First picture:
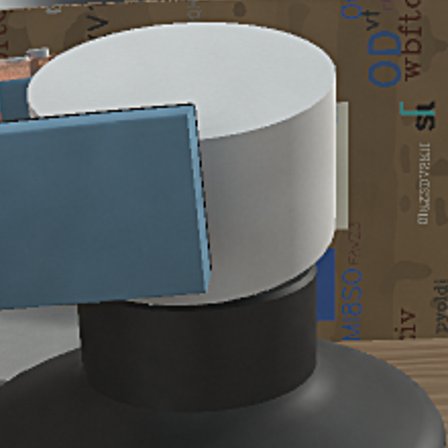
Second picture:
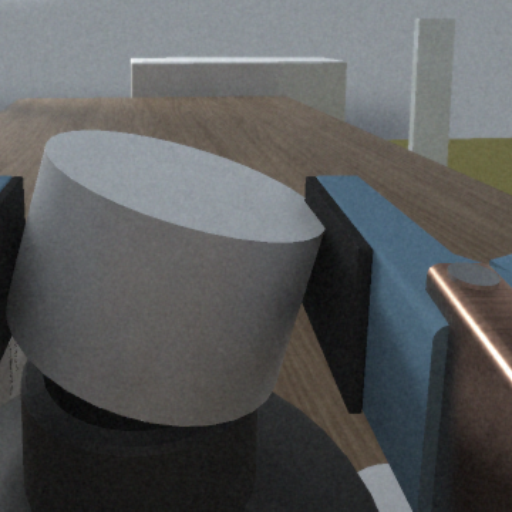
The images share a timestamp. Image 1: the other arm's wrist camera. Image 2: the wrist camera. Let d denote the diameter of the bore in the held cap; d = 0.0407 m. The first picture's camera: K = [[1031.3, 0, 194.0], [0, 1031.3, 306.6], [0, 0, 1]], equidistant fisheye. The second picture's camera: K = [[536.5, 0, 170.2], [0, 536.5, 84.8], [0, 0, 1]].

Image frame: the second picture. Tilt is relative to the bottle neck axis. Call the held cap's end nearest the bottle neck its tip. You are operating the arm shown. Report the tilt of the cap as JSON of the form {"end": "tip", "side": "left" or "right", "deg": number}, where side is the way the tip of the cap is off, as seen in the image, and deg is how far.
{"end": "tip", "side": "left", "deg": 15}

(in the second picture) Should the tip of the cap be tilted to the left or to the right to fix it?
The tip should be tilted to the right.

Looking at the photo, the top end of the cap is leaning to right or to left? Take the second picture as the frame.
right
